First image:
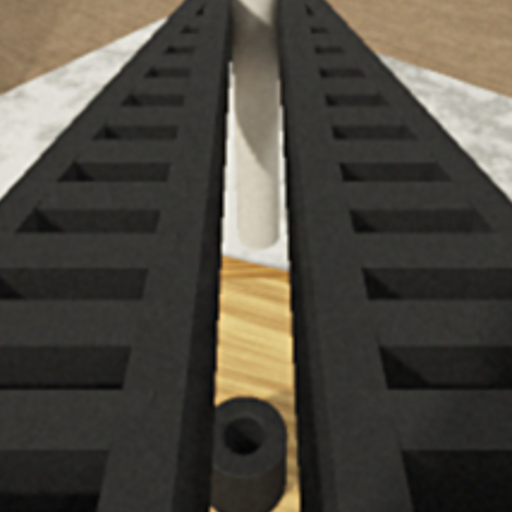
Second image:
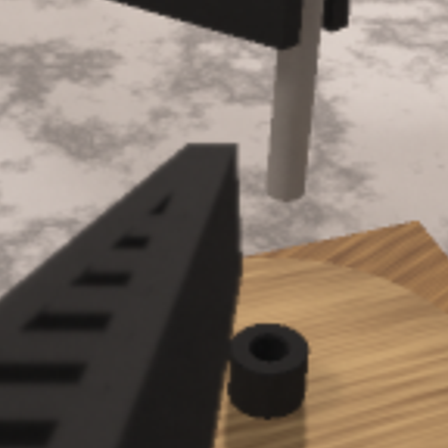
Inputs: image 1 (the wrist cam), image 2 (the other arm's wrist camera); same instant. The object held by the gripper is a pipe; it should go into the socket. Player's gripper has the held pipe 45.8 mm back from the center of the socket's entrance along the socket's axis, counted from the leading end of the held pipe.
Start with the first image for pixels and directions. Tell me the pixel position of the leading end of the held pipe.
x=258, y=234
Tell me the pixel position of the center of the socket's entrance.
x=244, y=433
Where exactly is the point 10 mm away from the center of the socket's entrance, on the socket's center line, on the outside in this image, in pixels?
x=243, y=397
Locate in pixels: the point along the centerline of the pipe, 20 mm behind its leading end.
x=257, y=142
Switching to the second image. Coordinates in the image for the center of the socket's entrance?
x=269, y=347
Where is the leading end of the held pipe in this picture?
x=284, y=190
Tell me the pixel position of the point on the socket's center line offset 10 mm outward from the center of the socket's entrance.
x=271, y=312
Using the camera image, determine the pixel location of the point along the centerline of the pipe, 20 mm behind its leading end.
x=292, y=105
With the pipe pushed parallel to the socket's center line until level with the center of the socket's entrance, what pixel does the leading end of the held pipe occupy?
x=272, y=363
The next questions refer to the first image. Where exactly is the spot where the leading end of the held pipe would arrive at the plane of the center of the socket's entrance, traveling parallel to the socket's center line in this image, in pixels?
x=258, y=412
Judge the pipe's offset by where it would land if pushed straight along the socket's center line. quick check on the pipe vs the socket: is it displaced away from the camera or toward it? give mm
away from the camera, 4.5 mm
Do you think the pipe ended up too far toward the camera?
No
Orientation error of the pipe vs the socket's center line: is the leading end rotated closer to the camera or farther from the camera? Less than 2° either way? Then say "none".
none
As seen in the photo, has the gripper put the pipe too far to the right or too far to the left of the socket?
It has put it too far to the right.
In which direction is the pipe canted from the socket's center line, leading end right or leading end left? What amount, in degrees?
1° right
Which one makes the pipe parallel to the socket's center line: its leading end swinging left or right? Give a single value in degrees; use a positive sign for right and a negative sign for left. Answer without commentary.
-1
